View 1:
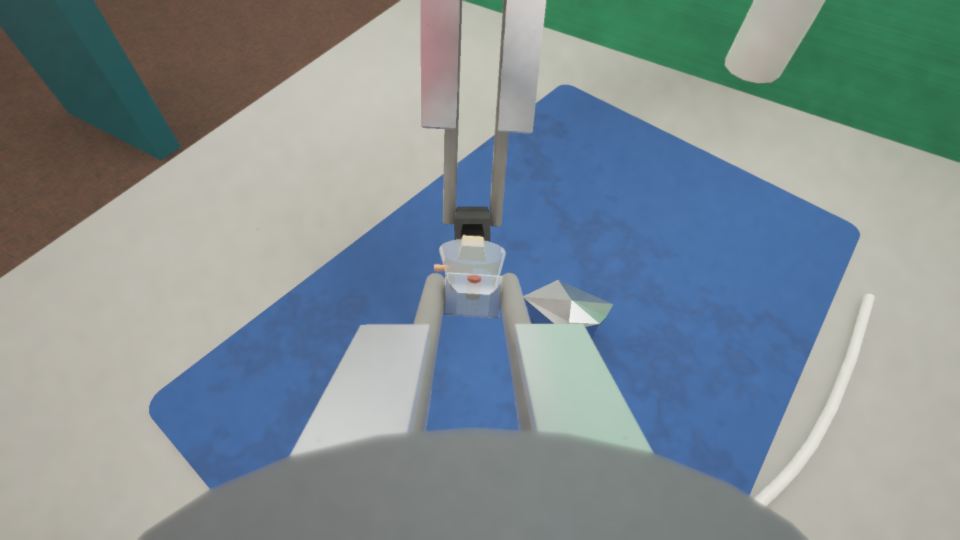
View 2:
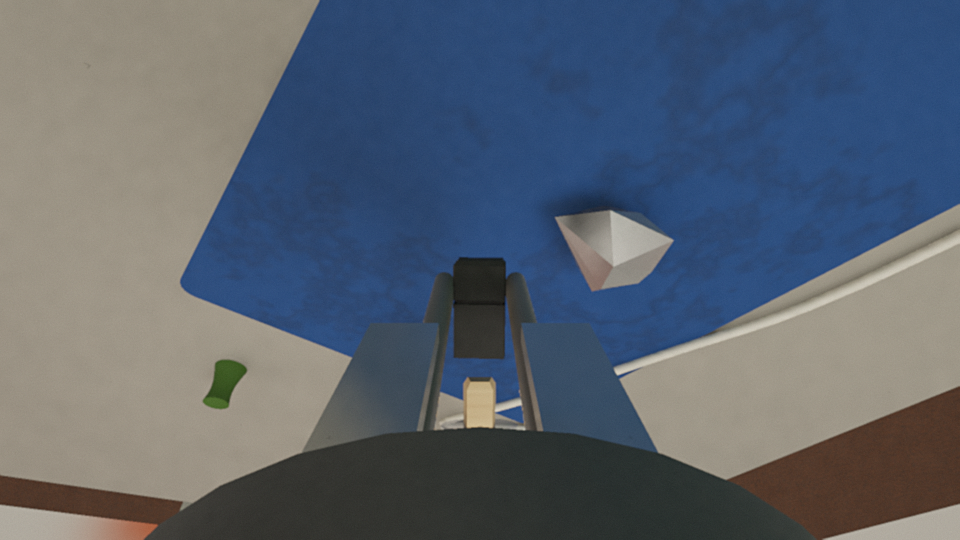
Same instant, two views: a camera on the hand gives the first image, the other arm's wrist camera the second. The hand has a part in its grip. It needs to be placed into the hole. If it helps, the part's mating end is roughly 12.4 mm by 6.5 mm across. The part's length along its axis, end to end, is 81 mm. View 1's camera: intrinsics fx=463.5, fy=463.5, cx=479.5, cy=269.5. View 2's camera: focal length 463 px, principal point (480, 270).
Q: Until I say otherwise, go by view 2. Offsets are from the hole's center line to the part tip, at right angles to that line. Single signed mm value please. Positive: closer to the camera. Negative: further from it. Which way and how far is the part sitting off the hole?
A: -2.7

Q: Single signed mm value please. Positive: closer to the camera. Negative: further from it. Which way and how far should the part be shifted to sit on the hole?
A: 2.7

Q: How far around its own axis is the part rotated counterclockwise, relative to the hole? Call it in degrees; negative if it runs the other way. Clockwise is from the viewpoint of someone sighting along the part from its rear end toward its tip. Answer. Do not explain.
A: -4.0
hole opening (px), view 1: (472, 230)
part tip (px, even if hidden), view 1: (472, 241)
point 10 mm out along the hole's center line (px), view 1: (472, 235)
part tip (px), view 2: (479, 379)
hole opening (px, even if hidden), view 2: (479, 352)
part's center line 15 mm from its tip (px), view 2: (479, 416)
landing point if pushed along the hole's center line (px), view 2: (480, 350)
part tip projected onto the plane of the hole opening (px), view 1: (472, 235)
